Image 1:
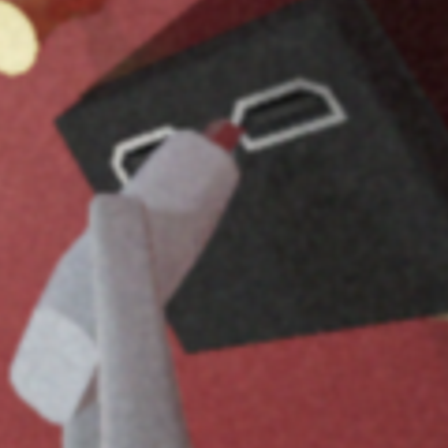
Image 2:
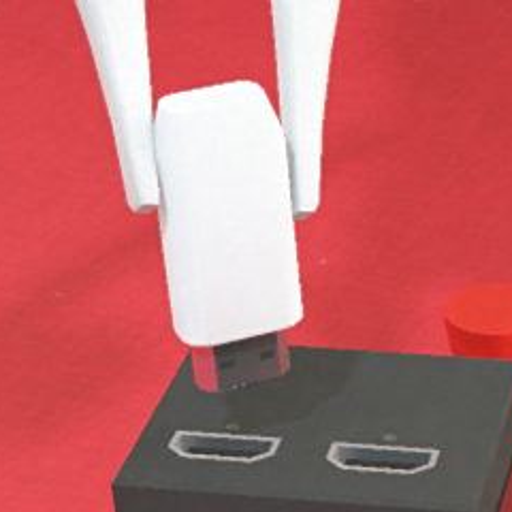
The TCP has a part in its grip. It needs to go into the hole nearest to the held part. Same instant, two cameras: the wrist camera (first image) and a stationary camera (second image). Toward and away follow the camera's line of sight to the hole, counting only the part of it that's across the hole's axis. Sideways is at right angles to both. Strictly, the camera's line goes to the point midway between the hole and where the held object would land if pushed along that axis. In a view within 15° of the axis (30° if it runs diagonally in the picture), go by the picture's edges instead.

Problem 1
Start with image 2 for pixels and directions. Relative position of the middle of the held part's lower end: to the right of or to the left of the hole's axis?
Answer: right

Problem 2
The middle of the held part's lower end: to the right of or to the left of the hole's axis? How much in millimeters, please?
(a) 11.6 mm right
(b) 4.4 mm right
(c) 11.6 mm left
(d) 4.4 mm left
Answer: b

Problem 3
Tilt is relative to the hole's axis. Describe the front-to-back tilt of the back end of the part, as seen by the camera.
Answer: Leaning away from the camera

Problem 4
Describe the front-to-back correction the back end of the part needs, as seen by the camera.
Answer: Leaning toward the camera

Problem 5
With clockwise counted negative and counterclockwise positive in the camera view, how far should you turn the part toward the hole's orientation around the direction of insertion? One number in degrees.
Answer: -34.3°

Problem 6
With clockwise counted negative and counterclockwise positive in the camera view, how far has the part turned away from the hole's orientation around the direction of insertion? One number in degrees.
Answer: +34.3°

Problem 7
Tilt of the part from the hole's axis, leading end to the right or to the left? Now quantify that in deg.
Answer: 0.9 degrees right

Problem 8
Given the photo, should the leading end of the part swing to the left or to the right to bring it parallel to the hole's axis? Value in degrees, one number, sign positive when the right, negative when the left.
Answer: -0.9

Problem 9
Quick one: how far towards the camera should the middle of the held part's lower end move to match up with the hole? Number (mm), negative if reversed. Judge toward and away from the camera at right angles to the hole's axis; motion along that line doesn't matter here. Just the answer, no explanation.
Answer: -2.5

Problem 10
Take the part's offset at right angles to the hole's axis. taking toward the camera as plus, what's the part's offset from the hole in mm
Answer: +2.5 mm
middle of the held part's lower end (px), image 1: (213, 157)
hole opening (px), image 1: (281, 112)
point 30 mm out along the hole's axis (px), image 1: (191, 219)
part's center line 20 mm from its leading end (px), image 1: (152, 237)
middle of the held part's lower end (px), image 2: (245, 378)
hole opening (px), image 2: (222, 447)
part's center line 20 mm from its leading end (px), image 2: (230, 256)
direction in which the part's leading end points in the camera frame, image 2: [0.04, 0.85, 0.52]
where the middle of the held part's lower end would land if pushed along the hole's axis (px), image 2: (252, 452)
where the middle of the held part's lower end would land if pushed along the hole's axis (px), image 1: (250, 116)

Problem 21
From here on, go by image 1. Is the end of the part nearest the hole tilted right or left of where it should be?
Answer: left
